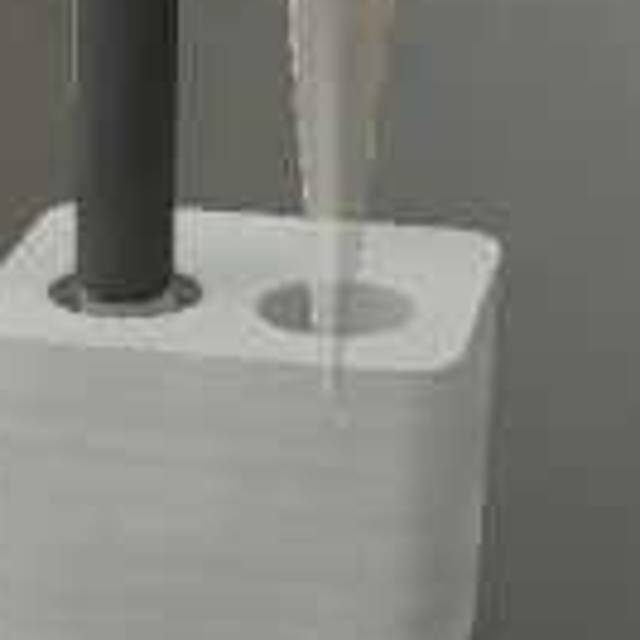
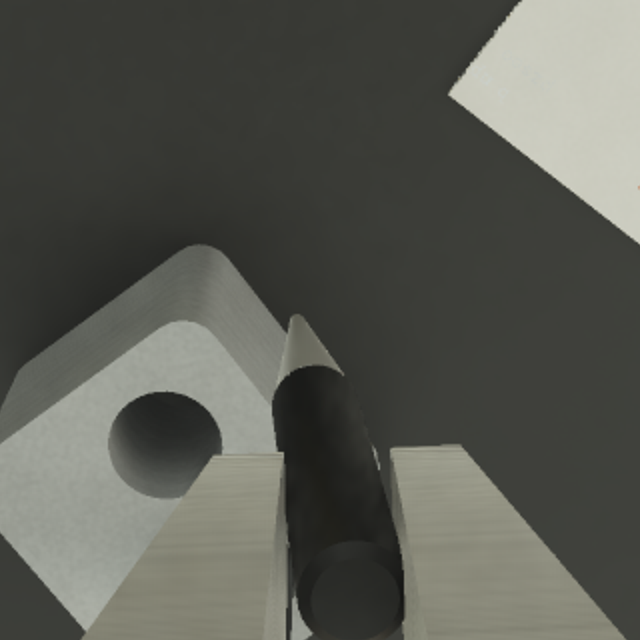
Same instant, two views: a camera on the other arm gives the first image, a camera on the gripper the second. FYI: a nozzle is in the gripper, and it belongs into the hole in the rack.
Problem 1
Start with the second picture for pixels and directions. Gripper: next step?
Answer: Swing the nozzle's rear end 2.9 degrees left and 2.8 degrees to the far side, pivoting on its tip. Shift the nozzle 1.34 cm left and 1.77 cm to the far side. Then slide it straight in.
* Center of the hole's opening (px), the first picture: (334,308)
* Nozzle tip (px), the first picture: (330,391)
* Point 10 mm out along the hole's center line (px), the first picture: (339,192)
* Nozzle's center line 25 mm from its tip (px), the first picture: (338,74)
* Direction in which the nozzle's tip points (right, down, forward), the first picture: [0.02, 0.83, 0.55]
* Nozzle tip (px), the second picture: (297,321)
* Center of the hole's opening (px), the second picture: (165,445)
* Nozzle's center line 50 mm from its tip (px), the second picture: (324,450)
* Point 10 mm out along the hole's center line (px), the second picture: (159,475)
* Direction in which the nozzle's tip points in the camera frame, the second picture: [-0.08, -0.30, 0.95]
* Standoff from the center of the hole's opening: 0.14 cm
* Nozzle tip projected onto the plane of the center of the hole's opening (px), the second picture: (297,317)
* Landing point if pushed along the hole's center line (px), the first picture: (329,408)
